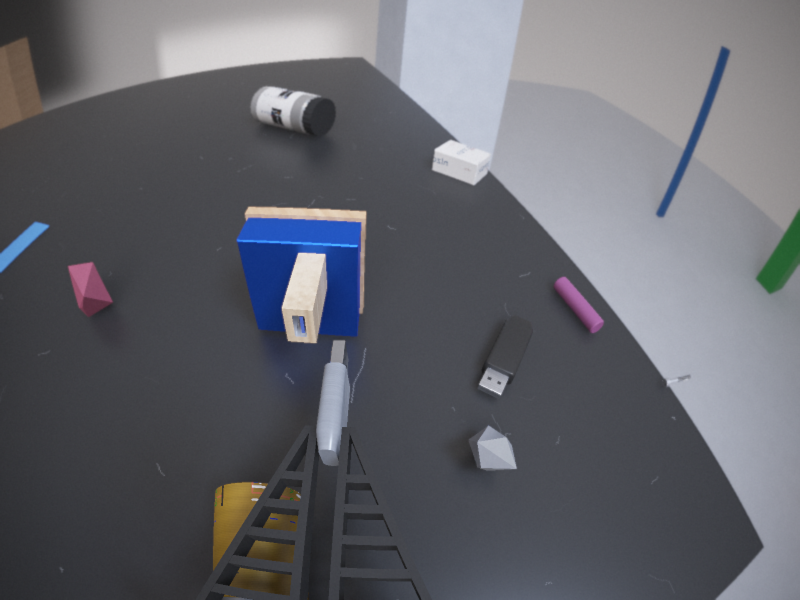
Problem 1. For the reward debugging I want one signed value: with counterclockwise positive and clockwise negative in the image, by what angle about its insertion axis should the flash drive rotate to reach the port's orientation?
-5°
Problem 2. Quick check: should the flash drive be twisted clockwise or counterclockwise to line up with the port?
clockwise
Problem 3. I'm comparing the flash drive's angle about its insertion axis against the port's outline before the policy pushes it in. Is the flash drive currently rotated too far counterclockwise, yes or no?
Yes.
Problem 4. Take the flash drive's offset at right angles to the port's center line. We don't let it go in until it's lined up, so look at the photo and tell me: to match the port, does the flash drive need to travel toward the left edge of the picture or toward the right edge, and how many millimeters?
Toward the left edge, 17.2 mm
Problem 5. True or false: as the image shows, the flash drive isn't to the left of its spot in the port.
True
